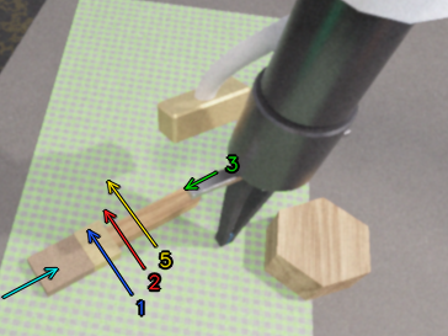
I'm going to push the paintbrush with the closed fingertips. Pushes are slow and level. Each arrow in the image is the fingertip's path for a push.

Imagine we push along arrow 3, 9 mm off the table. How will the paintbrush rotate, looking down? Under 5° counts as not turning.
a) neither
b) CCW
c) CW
a
